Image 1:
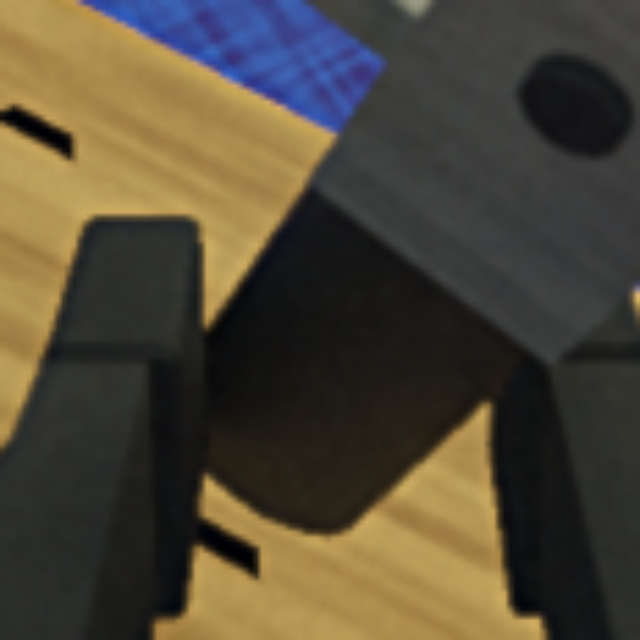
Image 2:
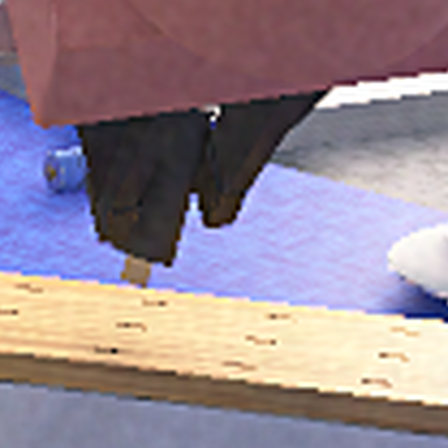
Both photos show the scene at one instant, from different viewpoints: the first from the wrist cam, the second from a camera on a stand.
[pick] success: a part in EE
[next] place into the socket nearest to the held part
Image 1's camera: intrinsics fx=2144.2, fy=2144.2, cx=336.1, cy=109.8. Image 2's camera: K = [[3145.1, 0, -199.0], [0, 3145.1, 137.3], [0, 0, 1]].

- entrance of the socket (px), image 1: (219, 541)
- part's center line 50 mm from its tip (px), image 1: (551, 119)

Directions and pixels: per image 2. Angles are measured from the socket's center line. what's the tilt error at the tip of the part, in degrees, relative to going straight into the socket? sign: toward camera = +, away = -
-3°
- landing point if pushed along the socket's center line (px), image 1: (220, 543)
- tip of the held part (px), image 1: (233, 486)
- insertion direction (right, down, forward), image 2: [-0.03, 0.98, 0.20]
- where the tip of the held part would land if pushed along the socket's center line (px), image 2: (131, 325)
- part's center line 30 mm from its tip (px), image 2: (170, 147)
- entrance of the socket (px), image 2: (131, 325)
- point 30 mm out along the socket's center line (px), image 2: (138, 183)

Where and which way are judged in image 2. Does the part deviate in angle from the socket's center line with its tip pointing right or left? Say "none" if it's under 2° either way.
left
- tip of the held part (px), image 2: (133, 284)
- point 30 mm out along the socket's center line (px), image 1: (268, 319)
